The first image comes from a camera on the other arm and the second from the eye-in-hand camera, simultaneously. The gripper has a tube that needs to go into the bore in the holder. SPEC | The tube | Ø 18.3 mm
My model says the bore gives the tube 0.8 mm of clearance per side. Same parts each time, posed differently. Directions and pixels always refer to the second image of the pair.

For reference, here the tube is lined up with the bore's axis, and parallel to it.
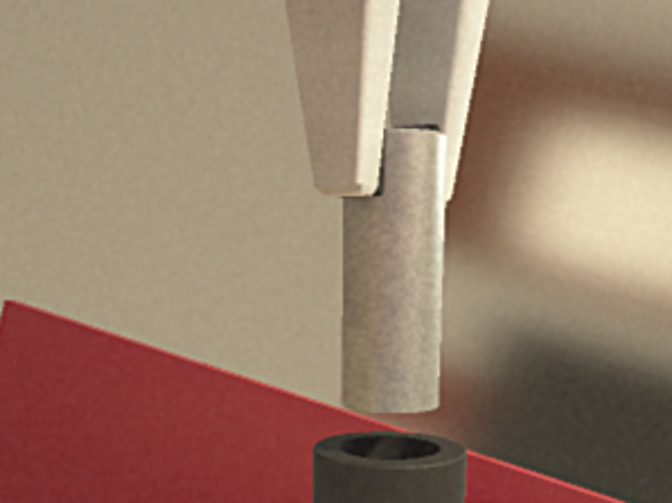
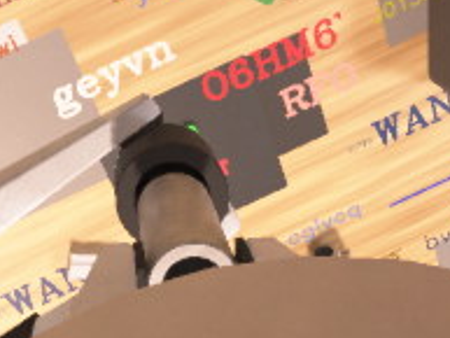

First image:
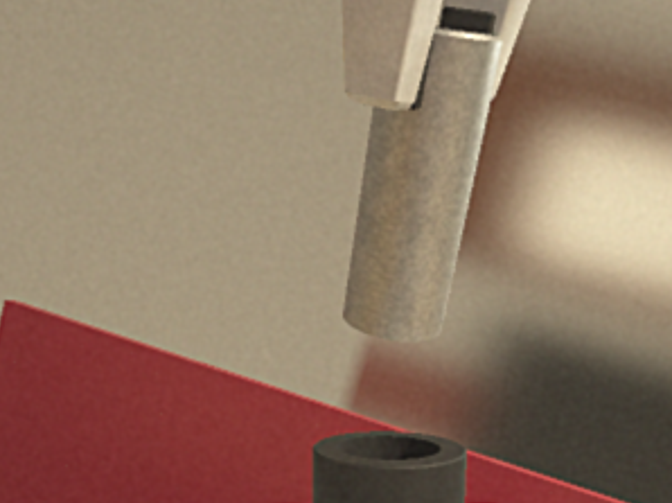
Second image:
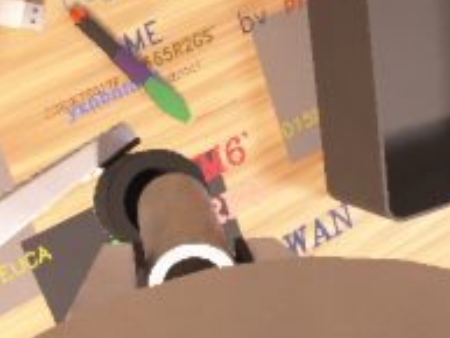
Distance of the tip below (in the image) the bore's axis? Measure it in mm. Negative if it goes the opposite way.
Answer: 1
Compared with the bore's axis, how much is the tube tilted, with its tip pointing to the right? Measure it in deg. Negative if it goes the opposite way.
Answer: 9
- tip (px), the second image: x=174, y=208
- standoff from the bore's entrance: 24 mm

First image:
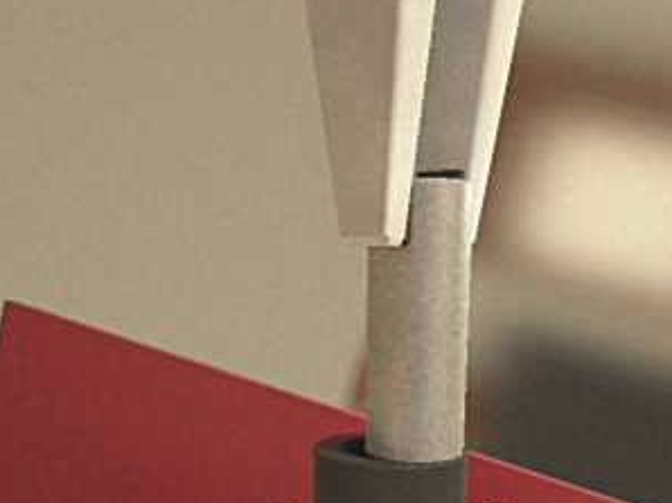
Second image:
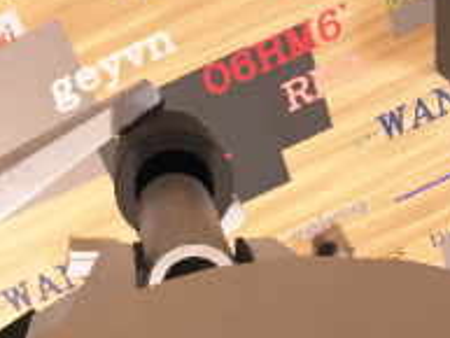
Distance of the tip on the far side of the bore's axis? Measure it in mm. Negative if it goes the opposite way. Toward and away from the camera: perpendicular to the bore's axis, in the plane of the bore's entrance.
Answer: 5
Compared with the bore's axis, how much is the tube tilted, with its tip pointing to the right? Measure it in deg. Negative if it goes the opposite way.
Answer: 0
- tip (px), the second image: x=174, y=208
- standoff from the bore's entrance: 0 mm

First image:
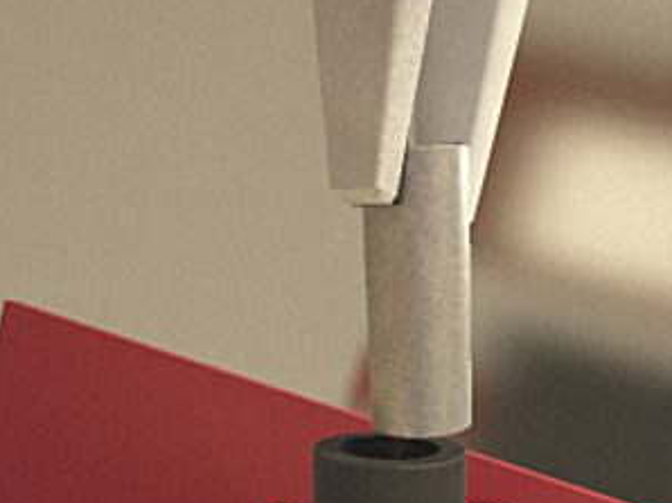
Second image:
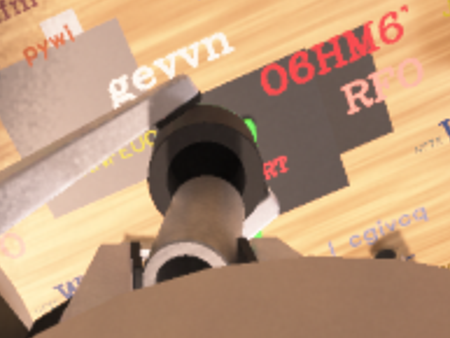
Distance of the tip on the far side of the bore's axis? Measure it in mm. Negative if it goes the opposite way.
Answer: 7
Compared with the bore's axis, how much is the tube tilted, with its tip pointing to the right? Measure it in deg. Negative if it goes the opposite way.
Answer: 6
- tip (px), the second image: x=207, y=211
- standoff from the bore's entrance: 6 mm
